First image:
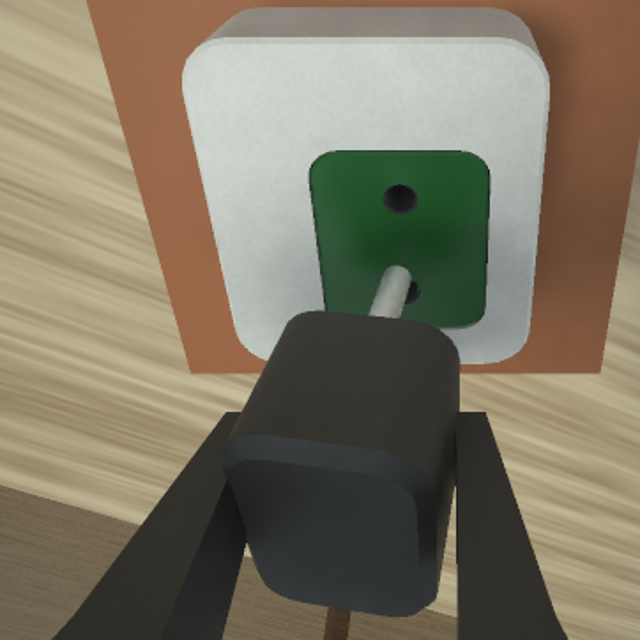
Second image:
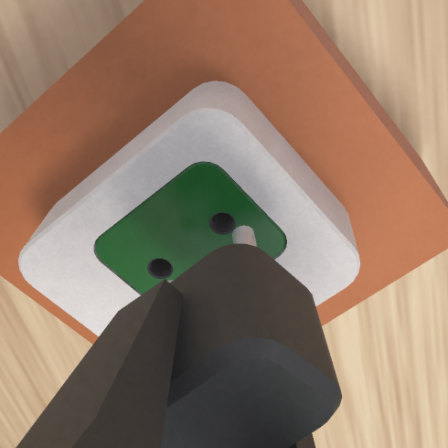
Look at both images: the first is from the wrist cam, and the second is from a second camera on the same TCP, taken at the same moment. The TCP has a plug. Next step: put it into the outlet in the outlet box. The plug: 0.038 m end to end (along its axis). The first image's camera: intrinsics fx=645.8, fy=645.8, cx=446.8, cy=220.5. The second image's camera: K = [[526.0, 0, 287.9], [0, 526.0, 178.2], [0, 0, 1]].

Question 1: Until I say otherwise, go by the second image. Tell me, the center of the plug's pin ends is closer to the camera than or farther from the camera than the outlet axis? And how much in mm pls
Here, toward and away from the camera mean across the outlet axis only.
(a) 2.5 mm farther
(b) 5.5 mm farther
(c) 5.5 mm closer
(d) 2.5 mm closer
c

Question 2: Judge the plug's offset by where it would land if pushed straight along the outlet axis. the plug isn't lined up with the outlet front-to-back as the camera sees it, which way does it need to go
back, away from the camera

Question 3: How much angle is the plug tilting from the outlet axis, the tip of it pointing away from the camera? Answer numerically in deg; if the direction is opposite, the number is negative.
-3

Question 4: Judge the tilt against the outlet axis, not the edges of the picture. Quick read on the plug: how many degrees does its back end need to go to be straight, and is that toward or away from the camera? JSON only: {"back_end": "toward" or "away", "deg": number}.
{"back_end": "toward", "deg": 3}

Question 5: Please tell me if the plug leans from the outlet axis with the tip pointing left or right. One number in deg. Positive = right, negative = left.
-9

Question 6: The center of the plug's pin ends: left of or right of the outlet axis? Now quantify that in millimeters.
right, 4.0 mm

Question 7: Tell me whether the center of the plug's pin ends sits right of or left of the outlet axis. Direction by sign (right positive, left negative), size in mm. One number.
4.0
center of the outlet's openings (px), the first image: [402, 247]
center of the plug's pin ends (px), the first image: [401, 319]
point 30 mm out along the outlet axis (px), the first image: [389, 371]
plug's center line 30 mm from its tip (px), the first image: [351, 482]
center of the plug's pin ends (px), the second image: [207, 259]
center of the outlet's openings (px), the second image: [190, 246]
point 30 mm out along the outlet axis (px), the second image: [168, 345]
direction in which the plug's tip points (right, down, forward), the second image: [-0.17, -0.52, 0.83]
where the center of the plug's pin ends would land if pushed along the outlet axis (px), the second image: [212, 229]
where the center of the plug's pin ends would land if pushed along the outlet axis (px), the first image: [404, 279]

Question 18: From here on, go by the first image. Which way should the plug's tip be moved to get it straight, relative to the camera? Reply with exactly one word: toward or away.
away
